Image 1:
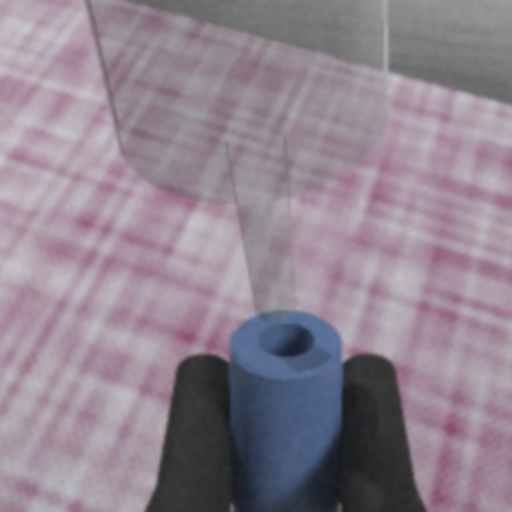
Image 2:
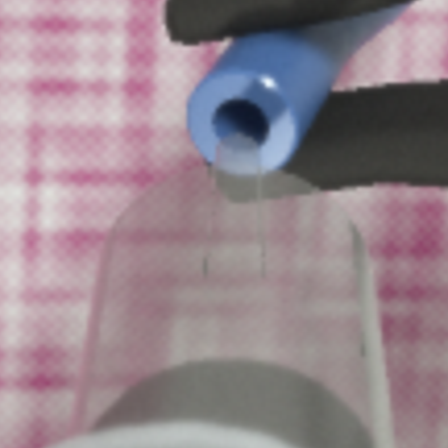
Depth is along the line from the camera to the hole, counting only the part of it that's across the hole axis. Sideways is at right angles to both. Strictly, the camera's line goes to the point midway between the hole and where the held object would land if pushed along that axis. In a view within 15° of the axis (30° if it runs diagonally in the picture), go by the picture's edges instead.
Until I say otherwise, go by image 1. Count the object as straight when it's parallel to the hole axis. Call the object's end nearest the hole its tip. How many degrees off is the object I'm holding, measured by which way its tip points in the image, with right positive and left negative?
4°

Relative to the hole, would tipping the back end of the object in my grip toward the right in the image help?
Yes

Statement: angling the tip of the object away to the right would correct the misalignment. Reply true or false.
false

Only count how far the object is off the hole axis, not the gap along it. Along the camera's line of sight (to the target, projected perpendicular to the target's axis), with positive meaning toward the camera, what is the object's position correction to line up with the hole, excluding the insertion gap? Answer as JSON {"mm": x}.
{"mm": -0.7}

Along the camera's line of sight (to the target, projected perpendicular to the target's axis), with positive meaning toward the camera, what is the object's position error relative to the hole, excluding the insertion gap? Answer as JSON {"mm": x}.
{"mm": 0.7}

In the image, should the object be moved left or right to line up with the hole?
Right

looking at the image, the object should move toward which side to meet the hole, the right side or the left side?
the right side

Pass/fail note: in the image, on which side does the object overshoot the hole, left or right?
Left

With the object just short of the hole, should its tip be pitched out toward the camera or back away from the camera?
Out toward the camera

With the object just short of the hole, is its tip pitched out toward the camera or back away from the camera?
Back away from the camera
